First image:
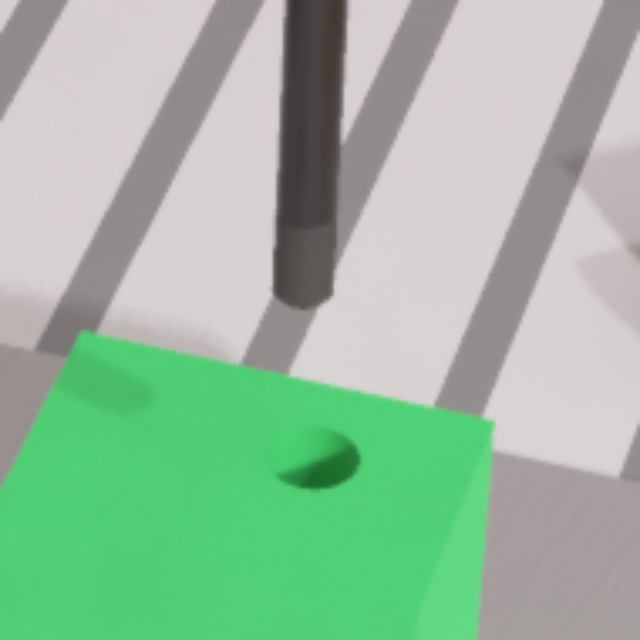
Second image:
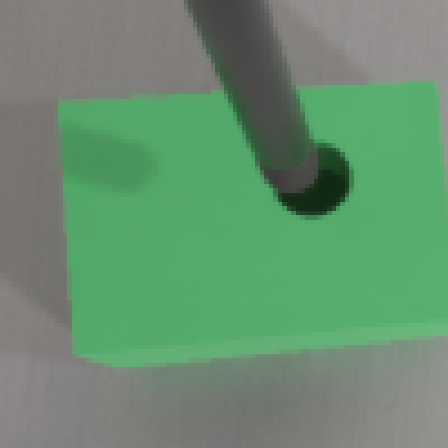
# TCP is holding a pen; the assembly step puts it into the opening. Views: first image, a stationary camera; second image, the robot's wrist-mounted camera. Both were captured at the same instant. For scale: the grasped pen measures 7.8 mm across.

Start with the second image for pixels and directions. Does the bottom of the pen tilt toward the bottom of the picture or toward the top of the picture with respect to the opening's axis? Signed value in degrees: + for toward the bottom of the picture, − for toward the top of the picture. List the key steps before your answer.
Bottom at [290, 167]
50 mm back along its center line: [245, 48]
If it were straight, that would be at [263, 90]
The difference has a component of 41.1 px toward the top of the picture
At about 8.97 px/mm, that's 41.1 / 8.97 = 4.6 mm
Its rear end leans asin(4.6 / 50) = 5° that way, so its bottom points toward the bottom of the picture
Final answer: 5
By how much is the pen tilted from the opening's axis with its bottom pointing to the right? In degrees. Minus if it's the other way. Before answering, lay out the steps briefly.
Bottom at [290, 167]
50 mm back along its center line: [245, 48]
If it were straight, that would be at [263, 90]
The difference has a component of 19.6 px to the left
At about 9.71 px/mm, that's 19.6 / 9.71 = 2.0 mm
Its rear end leans asin(2.0 / 50) = 2° that way, so its bottom points to the right
Final answer: 2
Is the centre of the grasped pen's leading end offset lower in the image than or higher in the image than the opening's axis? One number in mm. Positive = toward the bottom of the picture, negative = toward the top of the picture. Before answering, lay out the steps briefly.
Bottom at [290, 167], opening at [311, 178]
Gap along the axis ≈ 28.9 mm
Pushed straight in, it lands at [301, 198]
Its miss has a component of 20.7 px toward the bottom of the picture
Scale that way ≈ 6.28 px/mm
Offset = 20.7 / 6.28 = 3.3 mm
Final answer: 3.3
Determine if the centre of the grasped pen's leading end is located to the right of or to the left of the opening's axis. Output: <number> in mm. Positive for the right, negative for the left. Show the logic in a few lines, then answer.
Bottom at [290, 167], opening at [311, 178]
Gap along the axis ≈ 28.9 mm
Pushed straight in, it lands at [301, 198]
Its miss has a component of 8.9 px to the left
Scale that way ≈ 6.66 px/mm
Offset = 8.9 / 6.66 = 1.3 mm
Final answer: -1.3
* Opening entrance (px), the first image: [312, 457]
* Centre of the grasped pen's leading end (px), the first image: [302, 296]
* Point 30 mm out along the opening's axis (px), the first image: [322, 277]
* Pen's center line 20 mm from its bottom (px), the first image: [308, 161]
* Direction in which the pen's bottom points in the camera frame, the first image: [-0.07, 0.83, 0.55]
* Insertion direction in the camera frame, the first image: [-0.07, 0.78, 0.63]
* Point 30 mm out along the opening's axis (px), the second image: [301, 143]
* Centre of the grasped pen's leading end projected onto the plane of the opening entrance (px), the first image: [293, 470]
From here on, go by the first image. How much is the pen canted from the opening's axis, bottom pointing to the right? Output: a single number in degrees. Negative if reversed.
0
